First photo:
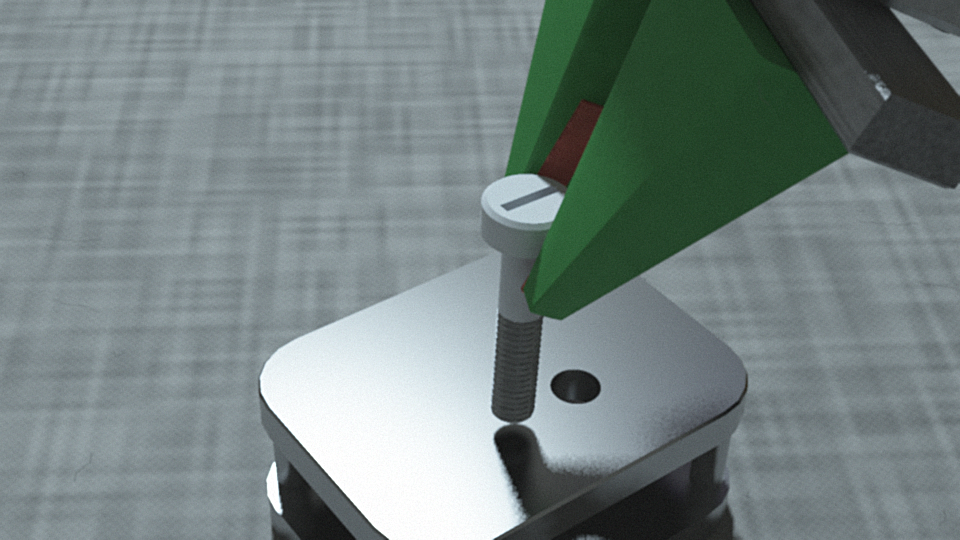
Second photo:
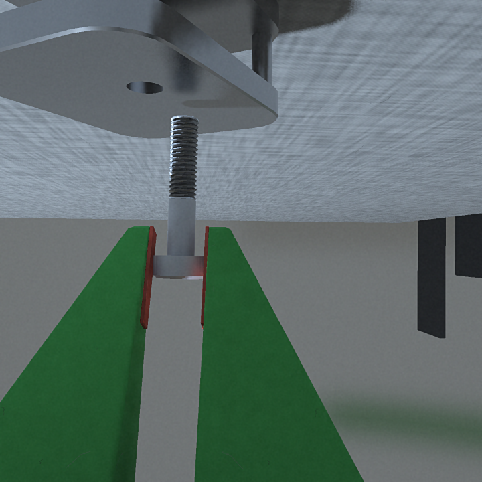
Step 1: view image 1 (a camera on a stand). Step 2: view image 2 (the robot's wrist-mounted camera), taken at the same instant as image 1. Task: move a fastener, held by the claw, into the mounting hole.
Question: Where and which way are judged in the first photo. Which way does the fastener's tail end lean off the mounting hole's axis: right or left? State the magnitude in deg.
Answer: 1° right
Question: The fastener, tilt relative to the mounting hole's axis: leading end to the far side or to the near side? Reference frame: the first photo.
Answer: Near side
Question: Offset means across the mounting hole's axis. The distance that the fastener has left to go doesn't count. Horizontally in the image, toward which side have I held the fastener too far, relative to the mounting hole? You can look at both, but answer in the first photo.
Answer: The left.
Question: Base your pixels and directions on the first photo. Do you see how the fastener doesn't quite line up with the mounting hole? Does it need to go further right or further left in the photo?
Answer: It needs to go further right.
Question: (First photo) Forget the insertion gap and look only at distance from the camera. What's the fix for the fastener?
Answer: Move it away from the camera.
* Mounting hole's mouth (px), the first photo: (575, 386)
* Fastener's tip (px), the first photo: (512, 409)
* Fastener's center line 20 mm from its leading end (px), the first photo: (522, 289)
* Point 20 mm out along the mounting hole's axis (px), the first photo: (585, 273)
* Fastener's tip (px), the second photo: (185, 119)
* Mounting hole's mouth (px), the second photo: (145, 87)
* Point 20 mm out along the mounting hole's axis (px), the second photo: (144, 192)
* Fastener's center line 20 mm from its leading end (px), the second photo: (182, 213)
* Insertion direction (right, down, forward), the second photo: [0.01, -1.00, 0.01]
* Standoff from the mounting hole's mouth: 3.2 mm
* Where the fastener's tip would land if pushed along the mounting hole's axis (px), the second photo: (185, 104)
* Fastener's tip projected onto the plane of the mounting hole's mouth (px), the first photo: (511, 426)
